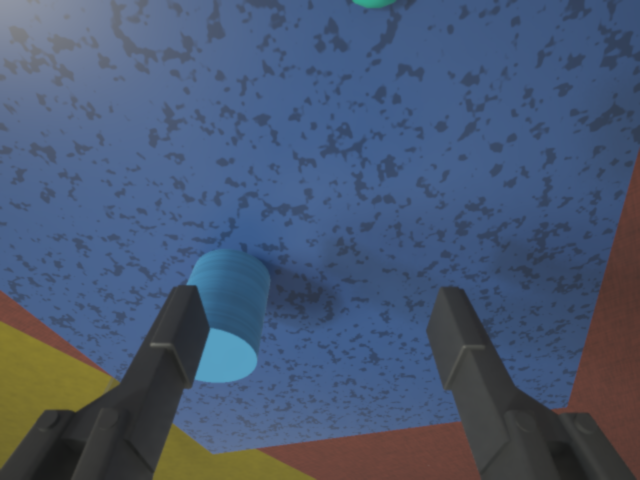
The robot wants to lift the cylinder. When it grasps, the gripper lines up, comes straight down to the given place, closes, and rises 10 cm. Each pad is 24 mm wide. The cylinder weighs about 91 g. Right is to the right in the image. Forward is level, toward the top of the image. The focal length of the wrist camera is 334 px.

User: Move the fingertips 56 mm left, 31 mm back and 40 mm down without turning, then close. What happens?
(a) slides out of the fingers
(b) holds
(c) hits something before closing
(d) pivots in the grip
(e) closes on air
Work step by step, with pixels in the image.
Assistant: Open fingertips: (133, 288) and (297, 290)
Their height above the table: 27 mm
Way in: clear.
The fingers overlap it by 30 mm from their tips.
Width at the pads: 45 mm
Once gripped, the pads press on it about 10° from head-on.
Weight: about 91 g
Center of mass: (222, 313), 16 mm horizontally from the middle of where it's gripped
The pads can hold that.
Answer: b

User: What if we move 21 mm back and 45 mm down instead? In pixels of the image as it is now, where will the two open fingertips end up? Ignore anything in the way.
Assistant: (236, 269) and (401, 270)

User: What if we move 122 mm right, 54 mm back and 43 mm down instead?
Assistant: (452, 313) and (601, 314)
